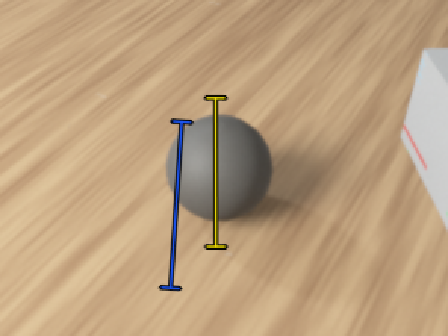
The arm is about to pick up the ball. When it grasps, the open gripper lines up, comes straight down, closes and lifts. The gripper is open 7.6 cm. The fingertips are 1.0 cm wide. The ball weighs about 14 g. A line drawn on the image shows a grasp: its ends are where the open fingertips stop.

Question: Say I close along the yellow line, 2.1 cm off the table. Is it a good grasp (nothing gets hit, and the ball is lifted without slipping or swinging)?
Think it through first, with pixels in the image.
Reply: Open fingertips: (215, 98) and (215, 246)
Way in: clear.
The fingers overlap it by 1.5 cm from their tips.
Width at the pads: 3.4 cm
Once gripped, the pads press on it about 10° from head-on.
Weight: about 14 g
Center of mass: (219, 168), 0.1 cm horizontally from the middle of where it's gripped
The pads can hold that.
Answer: Yes.
